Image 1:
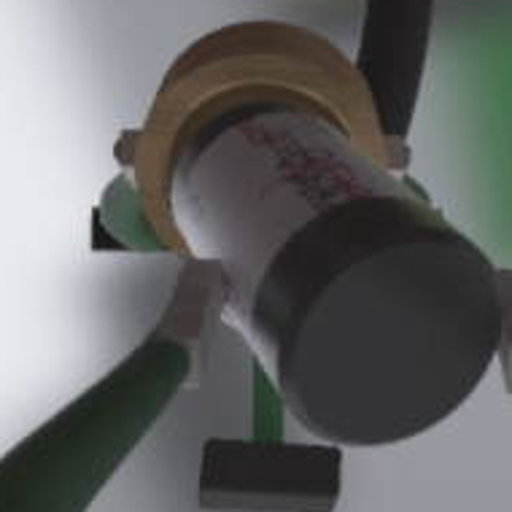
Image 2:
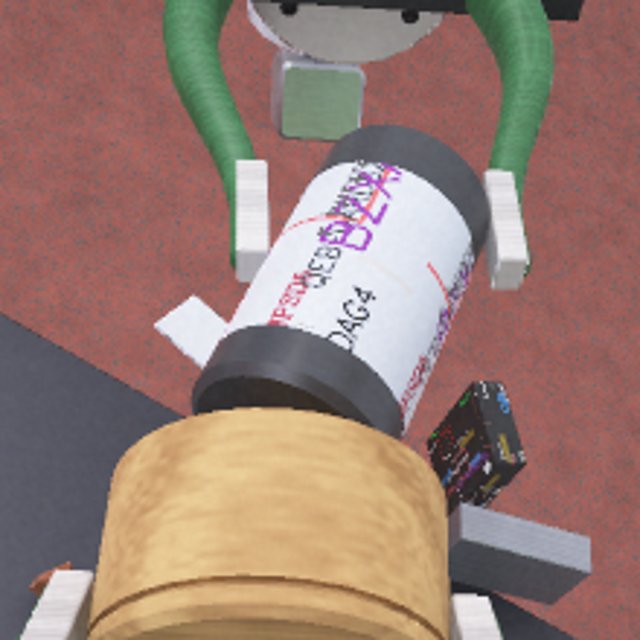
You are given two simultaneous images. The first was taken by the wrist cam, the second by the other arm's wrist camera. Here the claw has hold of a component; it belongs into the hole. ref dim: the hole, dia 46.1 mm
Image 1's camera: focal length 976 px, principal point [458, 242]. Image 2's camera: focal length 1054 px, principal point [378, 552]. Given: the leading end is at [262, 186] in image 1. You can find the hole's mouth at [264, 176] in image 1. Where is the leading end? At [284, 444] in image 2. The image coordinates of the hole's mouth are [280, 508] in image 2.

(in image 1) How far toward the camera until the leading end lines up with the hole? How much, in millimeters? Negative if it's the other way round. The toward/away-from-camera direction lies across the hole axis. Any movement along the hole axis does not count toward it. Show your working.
Image 1: leading end at [262, 186], hole at [264, 176]
Image 2: leading end at [284, 444], hole at [280, 508]
Let g be the gap along the axis, d the offset away from image 1's camera, and s the offset to the right in image 1
s ≈ -0.3 mm
In image 1 it looks 2.2 mm out along the axis: 0.37 g + 0.93 d = 2.2
In image 2 it looks 12.5 mm out along the axis: 0.85 g + 0.52 d + 0.03 s = 12.5
Solving: g = 17.5 mm, d = -4.6 mm
=> -4.6
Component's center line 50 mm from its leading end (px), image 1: [343, 279]
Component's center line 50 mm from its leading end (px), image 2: [368, 275]
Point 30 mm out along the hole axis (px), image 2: [289, 379]
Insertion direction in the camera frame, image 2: [-0.01, 0.87, -0.49]
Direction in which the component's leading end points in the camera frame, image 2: [-0.32, 0.80, -0.51]
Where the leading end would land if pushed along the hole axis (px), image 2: [279, 521]
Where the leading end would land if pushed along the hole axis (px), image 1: [264, 159]
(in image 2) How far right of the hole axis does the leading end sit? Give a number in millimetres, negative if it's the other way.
0.0
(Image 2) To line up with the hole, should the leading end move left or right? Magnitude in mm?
0.0 mm
